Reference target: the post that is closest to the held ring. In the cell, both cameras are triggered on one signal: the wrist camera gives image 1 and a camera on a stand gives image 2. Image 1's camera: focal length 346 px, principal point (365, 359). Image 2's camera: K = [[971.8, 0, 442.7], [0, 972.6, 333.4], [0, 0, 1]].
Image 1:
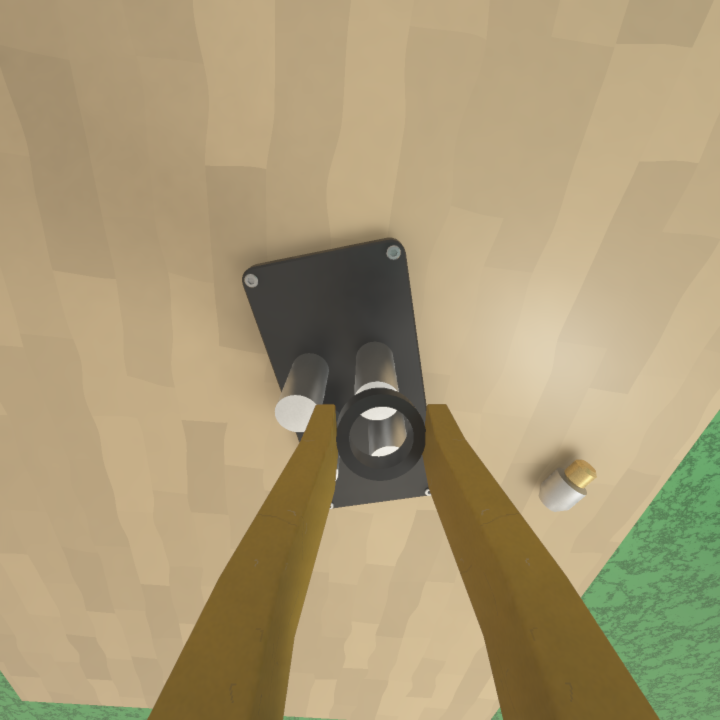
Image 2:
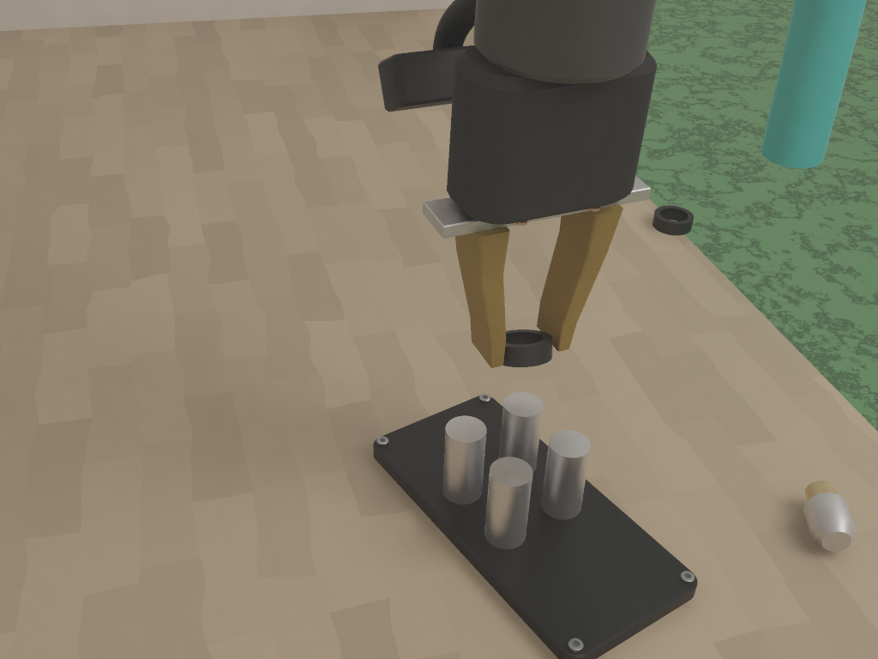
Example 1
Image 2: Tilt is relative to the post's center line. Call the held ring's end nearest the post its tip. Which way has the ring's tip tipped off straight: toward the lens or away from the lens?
Toward the lens, by 18°.
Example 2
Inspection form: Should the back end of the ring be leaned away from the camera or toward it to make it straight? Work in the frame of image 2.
The back end should be leaned 18° toward the camera.
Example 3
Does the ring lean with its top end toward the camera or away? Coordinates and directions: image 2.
away
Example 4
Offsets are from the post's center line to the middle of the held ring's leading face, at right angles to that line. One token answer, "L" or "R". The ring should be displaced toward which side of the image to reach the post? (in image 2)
R
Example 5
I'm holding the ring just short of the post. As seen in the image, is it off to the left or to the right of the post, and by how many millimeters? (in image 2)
To the left, 2.9 mm
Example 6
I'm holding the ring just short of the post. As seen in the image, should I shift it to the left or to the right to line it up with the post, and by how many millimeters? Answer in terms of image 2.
To the right, 2.9 mm
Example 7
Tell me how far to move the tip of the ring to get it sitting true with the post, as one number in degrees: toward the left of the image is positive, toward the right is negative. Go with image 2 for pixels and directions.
7°
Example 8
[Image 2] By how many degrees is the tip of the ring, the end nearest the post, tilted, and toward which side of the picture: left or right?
7° to the right
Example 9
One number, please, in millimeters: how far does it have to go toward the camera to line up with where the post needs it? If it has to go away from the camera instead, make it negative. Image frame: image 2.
+4.4 mm
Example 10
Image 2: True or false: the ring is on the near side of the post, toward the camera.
False
